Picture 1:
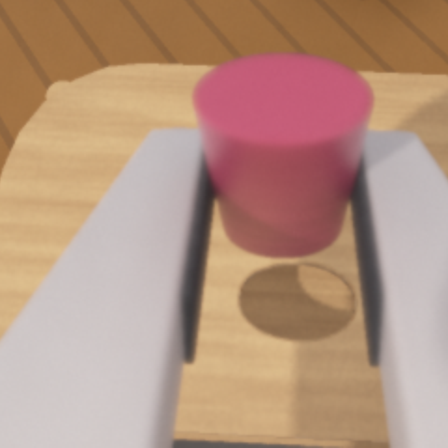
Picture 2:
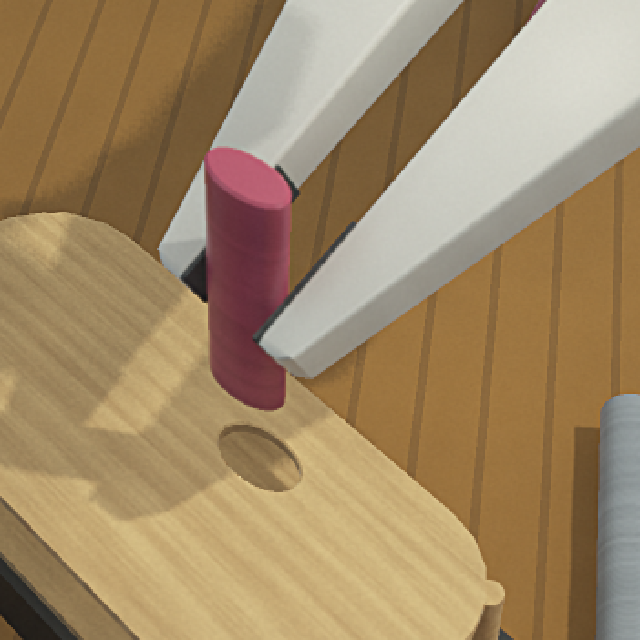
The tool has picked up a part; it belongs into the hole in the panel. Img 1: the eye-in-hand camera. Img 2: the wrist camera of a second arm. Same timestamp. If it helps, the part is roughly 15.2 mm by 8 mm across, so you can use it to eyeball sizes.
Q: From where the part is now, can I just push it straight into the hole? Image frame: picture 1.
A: Not yet. Shift the part 2.6 mm to the right and 4.2 mm toward the bottom of the picture. Then push it straight in.
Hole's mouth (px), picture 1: [297, 299]
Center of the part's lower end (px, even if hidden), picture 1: [282, 224]
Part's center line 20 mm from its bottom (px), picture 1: [282, 173]
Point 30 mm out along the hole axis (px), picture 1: [306, 244]
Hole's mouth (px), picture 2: [258, 456]
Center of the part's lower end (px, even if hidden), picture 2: [247, 382]
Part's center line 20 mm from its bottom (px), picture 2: [247, 285]
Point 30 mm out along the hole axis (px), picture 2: [255, 324]
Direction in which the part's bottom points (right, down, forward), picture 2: [-0.06, 0.63, 0.77]
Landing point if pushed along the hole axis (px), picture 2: [250, 478]
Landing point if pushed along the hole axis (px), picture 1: [279, 267]
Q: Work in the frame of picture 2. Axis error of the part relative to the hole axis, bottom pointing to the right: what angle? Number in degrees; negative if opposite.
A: -1
